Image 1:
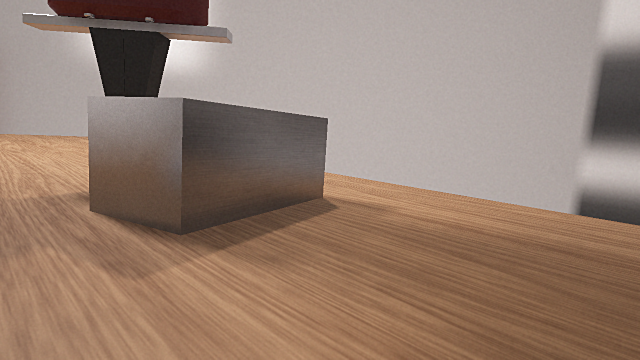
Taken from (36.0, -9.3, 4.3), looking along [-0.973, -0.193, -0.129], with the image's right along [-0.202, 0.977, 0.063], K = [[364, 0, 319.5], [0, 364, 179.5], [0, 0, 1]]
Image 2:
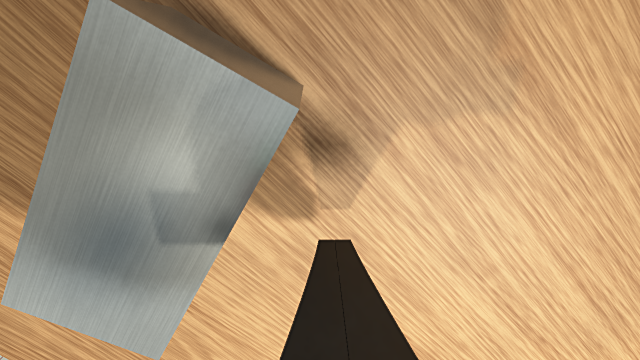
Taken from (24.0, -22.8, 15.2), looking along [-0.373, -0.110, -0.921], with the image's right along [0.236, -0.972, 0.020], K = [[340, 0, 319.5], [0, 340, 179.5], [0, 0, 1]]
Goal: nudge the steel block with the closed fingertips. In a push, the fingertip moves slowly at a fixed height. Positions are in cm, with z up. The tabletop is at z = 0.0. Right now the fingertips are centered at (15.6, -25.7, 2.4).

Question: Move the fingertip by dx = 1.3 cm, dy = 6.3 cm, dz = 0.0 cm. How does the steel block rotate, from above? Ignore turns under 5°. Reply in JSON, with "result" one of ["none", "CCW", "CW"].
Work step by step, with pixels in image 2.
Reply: The push goes from (334, 251) to (193, 197).
In image 2, it goes mostly left.
The center of mass is at (164, 185).
The push's line passes through the center of mass.
Pushing left, through the center of mass, slides it with almost no turn.
Answer: {"result": "none"}
